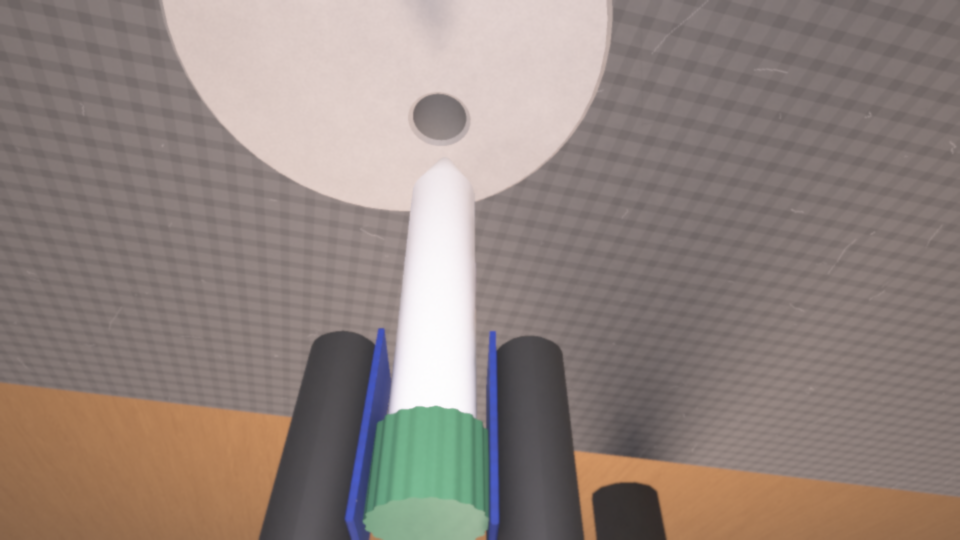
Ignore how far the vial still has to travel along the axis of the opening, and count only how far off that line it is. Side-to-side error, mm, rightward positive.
2 mm
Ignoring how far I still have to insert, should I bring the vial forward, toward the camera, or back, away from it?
I should bring it back.
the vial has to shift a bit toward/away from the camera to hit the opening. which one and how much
away, 3 mm
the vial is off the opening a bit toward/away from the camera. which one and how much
toward, 3 mm
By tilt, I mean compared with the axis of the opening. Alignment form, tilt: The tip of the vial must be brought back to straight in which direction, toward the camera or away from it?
The tip must be brought back 3° toward the camera.
